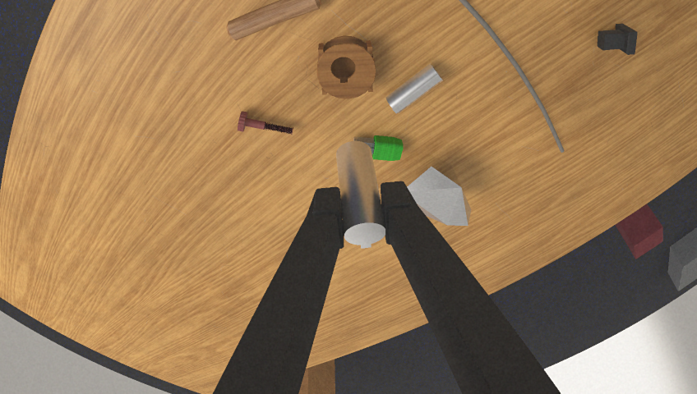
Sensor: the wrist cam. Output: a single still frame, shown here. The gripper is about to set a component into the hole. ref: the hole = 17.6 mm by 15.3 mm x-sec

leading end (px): [353, 153]
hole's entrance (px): [343, 68]
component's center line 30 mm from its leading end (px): [362, 214]
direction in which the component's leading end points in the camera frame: [-0.09, -0.79, 0.61]
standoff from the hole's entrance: 90.7 mm
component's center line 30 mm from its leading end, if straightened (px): [358, 205]
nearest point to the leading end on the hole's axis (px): [348, 153]
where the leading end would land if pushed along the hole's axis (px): [346, 68]

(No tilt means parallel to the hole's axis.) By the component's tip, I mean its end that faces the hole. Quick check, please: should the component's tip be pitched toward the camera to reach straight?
No

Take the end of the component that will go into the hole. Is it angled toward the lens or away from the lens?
Toward the lens
